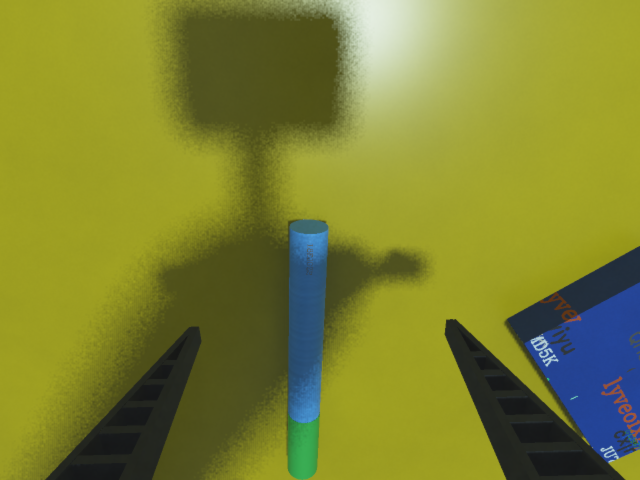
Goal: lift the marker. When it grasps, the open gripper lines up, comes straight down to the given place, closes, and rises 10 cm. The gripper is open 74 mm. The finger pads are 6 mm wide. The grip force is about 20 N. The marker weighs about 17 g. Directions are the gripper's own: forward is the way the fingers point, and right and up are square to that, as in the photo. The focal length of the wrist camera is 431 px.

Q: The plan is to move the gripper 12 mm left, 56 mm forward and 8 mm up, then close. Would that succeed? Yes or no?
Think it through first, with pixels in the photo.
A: Open fingertips: (200, 236) and (379, 231)
Their height above the table: 8 mm
Way in: clear.
The fingers overlap it by 8 mm from their tips.
Width at the pads: 15 mm
Once gripped, the pads press on it head-on.
Weight: about 17 g
Center of mass: (305, 363), 67 mm horizontally from the middle of where it's gripped
The pads can hold that.
Answer: Yes

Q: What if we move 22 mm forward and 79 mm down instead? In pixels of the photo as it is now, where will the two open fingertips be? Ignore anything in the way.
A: (238, 455) and (413, 450)
